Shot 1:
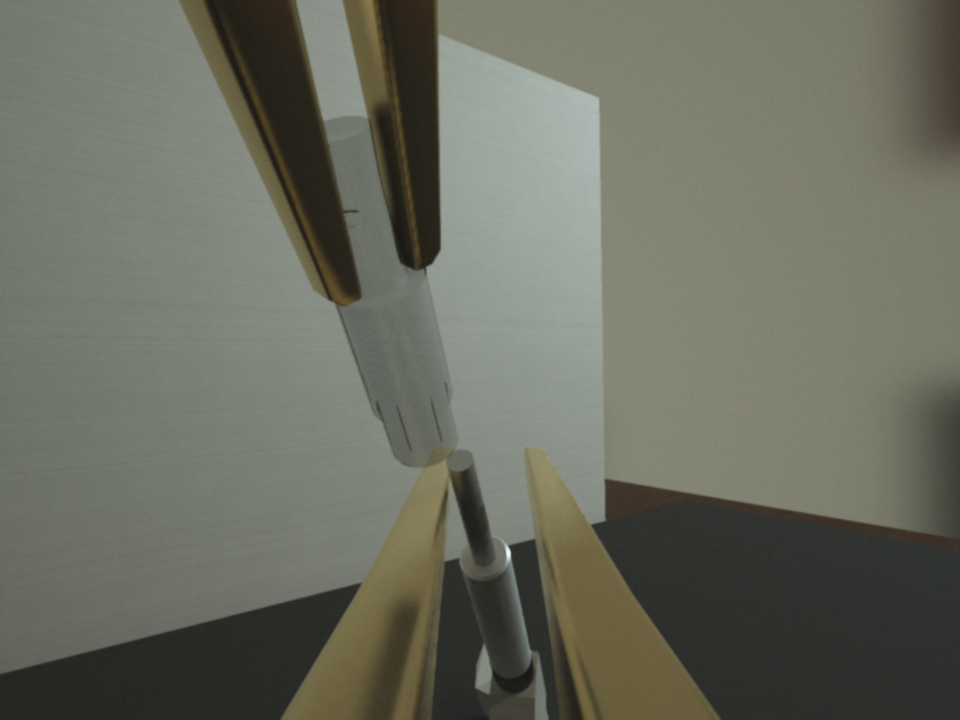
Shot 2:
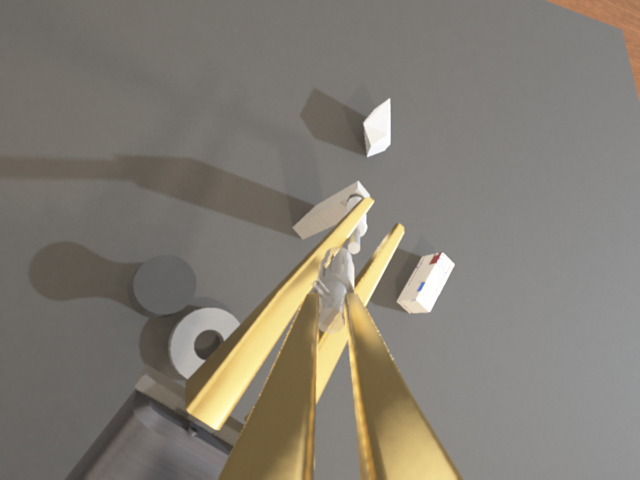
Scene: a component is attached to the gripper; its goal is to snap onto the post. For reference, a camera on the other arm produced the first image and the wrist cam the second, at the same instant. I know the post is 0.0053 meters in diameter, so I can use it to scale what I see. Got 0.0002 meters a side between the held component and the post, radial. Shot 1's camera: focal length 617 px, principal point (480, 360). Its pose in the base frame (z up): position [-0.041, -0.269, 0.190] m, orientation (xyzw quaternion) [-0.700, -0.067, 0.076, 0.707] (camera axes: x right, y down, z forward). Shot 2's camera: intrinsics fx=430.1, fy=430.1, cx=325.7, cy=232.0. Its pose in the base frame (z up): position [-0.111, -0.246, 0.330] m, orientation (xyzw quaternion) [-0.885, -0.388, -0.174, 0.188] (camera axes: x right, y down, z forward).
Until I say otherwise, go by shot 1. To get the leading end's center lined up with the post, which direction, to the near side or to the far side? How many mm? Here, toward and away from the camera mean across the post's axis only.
Far side, 4.2 mm
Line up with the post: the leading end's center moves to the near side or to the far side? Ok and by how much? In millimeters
Far side, 4.2 mm
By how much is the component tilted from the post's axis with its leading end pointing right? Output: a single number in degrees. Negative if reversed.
-1
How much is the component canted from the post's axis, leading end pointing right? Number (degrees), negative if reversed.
-1
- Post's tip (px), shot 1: (459, 460)
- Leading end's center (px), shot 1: (425, 442)
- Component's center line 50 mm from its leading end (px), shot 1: (344, 159)
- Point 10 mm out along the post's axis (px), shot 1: (450, 424)
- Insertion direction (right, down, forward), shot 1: [0.14, 0.75, 0.65]
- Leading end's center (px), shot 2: (337, 259)
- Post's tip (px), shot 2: (353, 248)
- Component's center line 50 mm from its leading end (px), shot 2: (331, 315)
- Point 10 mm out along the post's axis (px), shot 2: (353, 255)
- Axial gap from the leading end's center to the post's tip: 11.7 mm
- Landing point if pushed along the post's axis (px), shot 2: (338, 250)
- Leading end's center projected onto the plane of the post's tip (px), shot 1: (438, 484)
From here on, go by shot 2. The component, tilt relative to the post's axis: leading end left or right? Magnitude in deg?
Left, 1°
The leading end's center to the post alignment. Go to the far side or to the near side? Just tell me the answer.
Near side
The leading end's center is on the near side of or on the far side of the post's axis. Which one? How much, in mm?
Far side, 2.0 mm
